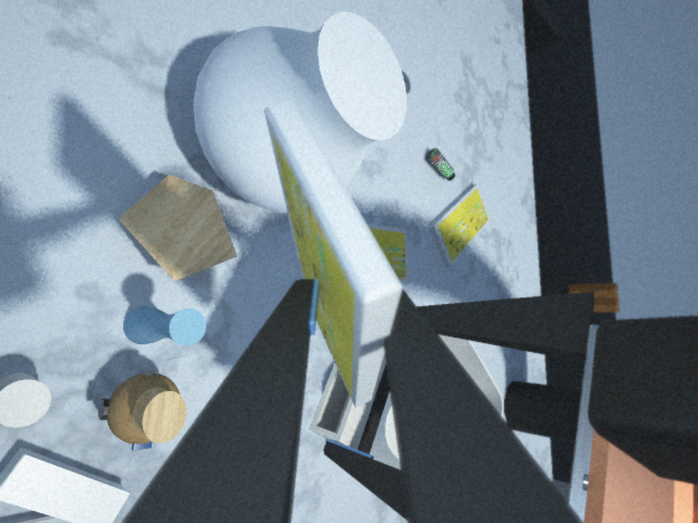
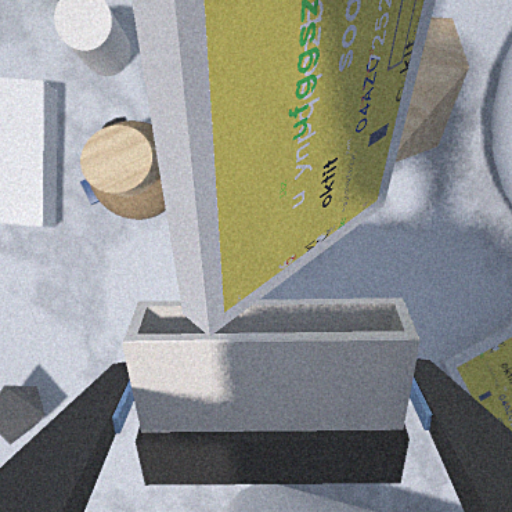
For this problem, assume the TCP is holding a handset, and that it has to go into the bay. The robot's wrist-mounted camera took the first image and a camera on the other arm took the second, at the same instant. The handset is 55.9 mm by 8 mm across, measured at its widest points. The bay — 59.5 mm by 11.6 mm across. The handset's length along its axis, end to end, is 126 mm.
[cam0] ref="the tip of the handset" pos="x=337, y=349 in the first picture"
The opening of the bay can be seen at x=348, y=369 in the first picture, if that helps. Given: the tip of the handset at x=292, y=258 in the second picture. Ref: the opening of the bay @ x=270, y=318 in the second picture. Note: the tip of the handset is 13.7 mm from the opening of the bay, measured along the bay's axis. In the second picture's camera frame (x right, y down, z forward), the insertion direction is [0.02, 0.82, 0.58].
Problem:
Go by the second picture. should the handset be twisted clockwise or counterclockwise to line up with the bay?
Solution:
clockwise
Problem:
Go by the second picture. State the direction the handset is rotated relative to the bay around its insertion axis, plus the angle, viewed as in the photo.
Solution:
counterclockwise, 46°
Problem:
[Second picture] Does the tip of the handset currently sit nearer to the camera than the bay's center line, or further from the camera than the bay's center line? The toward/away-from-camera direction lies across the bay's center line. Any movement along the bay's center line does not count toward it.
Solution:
further
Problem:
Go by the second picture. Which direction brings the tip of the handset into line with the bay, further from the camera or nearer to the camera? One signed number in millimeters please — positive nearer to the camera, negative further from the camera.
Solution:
3.2
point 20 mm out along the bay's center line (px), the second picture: x=269, y=238
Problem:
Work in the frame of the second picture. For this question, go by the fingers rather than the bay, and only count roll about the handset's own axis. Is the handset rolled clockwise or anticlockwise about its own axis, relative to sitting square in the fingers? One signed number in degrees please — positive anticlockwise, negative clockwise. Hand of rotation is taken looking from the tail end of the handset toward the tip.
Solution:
24
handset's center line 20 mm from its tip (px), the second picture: x=298, y=183
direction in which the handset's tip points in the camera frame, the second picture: [-0.02, 0.61, 0.79]
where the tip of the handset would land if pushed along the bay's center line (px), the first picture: x=346, y=358
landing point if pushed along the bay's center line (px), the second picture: x=291, y=310
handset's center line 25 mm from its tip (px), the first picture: x=336, y=333
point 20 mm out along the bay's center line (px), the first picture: x=335, y=356
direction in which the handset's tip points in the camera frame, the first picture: [0.00, 0.47, 0.88]
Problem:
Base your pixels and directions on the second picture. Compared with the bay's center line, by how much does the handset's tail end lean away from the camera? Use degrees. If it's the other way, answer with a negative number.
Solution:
-17
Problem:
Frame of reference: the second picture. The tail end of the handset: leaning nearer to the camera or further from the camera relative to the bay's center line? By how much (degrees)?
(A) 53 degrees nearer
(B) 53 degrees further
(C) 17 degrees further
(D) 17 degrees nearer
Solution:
D
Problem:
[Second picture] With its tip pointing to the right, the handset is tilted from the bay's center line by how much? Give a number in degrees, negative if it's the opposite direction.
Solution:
-2
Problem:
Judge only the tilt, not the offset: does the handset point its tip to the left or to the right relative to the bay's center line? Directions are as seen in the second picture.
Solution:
left
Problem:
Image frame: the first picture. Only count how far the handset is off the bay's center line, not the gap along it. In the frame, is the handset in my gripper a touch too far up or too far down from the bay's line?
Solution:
up
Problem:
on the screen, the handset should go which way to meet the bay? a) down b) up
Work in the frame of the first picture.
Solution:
a
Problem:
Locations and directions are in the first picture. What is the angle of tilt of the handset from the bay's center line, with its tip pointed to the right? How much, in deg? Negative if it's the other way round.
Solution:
-17
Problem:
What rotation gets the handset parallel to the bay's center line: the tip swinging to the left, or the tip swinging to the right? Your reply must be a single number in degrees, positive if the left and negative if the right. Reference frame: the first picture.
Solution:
-17
